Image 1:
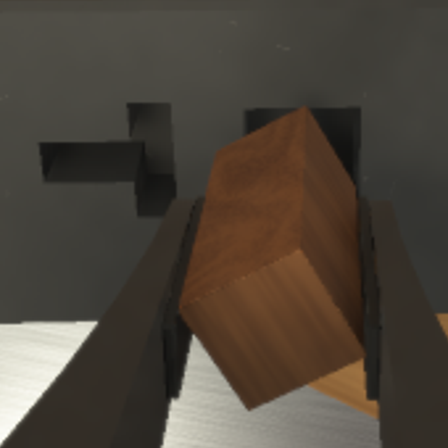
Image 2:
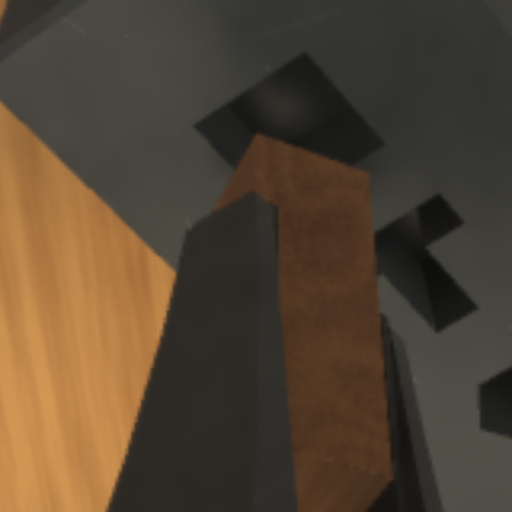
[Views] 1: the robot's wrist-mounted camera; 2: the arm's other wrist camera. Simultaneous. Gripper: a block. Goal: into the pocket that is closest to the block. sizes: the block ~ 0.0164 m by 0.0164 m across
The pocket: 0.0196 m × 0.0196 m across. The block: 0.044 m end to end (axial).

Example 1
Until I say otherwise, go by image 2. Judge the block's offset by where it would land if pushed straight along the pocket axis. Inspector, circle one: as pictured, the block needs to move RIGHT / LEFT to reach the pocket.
Right

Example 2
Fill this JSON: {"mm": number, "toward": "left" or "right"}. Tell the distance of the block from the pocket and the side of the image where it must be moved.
{"mm": 0.9, "toward": "right"}

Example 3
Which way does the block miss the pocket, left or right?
left

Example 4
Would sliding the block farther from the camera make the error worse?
Yes

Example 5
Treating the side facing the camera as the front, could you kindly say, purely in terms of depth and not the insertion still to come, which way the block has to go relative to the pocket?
Toward the front

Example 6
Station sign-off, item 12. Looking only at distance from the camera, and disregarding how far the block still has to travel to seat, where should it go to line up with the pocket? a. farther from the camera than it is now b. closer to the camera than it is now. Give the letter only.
b

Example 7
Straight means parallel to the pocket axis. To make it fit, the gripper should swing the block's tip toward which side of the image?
Left

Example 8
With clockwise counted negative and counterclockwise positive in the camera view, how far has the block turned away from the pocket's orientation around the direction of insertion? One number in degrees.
+29.1°

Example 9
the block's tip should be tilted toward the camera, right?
no

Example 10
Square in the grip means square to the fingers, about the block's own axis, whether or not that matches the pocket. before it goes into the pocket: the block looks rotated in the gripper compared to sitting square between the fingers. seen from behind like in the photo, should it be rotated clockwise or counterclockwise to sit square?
clockwise

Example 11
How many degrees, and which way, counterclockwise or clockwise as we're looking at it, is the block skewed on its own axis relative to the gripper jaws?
29.1 degrees counterclockwise
